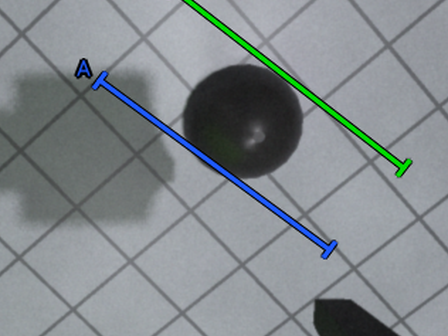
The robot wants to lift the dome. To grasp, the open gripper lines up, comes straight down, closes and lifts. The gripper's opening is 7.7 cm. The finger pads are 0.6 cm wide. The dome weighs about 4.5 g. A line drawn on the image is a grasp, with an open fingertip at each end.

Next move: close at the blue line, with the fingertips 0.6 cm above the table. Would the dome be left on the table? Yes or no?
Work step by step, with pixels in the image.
Open fingertips: (99, 80) and (329, 249)
Way in: clear.
The fingers overlap it by 0.5 cm from their tips.
They only catch its edge, so the first finger pushes it aside.
Answer: Yes
